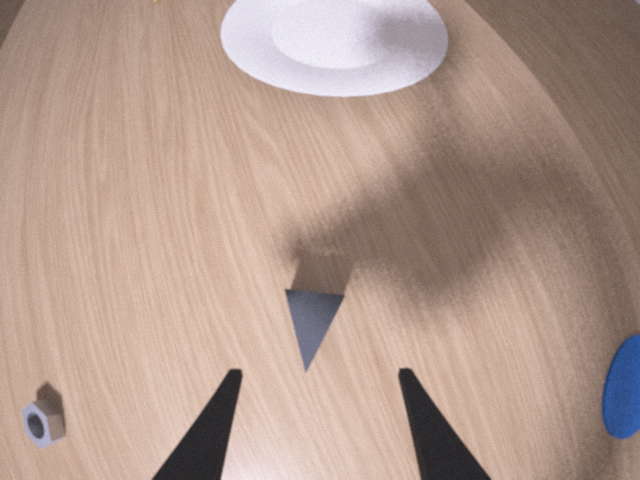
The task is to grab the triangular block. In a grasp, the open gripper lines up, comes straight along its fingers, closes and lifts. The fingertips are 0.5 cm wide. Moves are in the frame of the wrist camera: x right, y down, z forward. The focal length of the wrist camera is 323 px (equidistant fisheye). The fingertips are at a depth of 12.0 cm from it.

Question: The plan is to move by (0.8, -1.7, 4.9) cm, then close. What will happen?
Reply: It's held firmly, and lifts cleanly.

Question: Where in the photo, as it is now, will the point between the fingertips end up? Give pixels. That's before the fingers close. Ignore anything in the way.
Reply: (335, 307)

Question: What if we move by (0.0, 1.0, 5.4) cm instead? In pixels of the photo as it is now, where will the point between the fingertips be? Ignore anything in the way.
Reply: (320, 352)

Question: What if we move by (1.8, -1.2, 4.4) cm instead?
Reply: (354, 319)
